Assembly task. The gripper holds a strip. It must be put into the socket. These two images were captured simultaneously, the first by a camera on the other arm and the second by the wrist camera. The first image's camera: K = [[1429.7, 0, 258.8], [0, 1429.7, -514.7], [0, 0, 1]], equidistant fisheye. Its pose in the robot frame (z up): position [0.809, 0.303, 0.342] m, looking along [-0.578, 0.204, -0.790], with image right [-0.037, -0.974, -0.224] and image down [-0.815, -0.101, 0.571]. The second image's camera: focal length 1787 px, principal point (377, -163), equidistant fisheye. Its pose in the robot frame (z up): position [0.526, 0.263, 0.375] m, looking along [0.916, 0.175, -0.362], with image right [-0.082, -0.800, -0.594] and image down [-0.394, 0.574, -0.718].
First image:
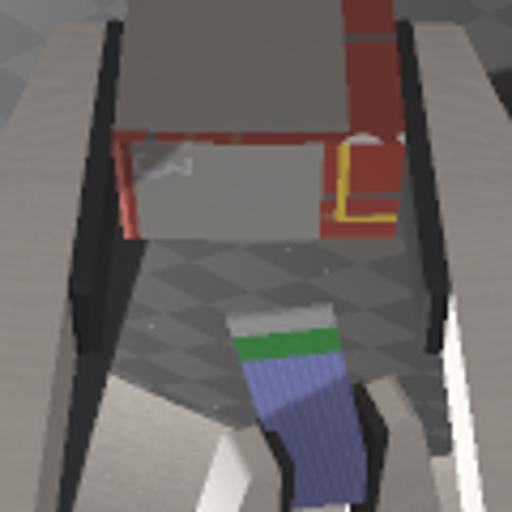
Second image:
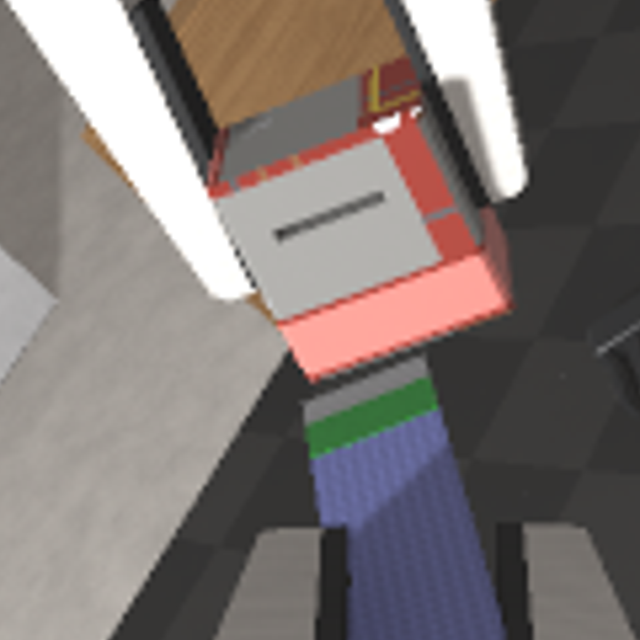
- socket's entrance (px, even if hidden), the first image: (246, 177)
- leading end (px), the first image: (279, 312)
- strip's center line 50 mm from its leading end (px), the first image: (329, 488)
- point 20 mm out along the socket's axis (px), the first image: (247, 283)
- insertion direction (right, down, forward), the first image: [0.00, -0.90, -0.44]
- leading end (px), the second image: (364, 382)
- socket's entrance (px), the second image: (331, 217)
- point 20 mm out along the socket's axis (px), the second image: (323, 313)
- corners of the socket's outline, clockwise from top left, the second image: (275, 232), (382, 191), (387, 201), (280, 241)
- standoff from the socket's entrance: 30.8 mm
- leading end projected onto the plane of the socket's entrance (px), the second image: (370, 226)
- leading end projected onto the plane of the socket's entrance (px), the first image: (282, 156)
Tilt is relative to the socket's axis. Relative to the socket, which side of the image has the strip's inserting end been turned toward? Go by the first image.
Left
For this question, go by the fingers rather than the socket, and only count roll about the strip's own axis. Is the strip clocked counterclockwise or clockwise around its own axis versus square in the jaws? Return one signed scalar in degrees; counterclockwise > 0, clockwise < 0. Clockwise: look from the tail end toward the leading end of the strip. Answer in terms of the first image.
21
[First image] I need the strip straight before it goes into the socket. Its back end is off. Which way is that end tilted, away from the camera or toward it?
Toward the camera.
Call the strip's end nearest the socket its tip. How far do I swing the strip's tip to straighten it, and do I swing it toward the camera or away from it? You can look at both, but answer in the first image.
2°, toward the camera
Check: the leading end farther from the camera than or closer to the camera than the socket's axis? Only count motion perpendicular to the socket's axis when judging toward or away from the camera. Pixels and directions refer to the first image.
farther
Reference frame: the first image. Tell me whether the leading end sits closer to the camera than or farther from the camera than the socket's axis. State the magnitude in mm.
farther, 2.7 mm
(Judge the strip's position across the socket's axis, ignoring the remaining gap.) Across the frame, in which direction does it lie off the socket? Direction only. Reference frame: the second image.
right
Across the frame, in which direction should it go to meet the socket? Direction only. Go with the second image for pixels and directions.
left
